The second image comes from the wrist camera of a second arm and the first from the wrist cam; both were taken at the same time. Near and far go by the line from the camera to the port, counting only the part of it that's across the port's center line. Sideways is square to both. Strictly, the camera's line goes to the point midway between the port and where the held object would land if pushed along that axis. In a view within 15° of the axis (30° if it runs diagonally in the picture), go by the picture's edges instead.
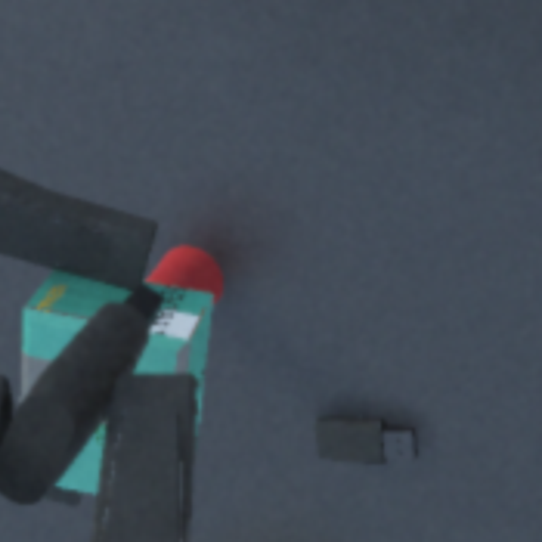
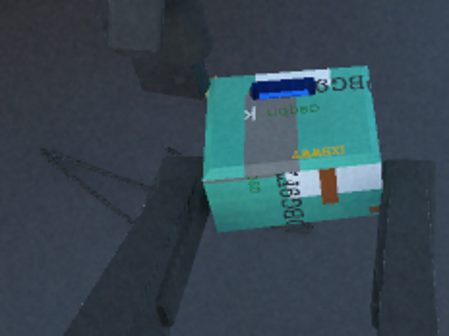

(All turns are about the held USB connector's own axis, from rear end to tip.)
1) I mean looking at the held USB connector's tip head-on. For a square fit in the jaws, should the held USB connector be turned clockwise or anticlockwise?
clockwise

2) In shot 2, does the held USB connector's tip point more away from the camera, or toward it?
away

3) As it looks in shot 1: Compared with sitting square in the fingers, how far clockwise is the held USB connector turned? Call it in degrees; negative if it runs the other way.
26

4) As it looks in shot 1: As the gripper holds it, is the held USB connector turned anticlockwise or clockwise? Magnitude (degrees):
clockwise, 26°

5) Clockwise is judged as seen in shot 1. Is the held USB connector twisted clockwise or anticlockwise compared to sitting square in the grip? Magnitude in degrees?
clockwise, 26°
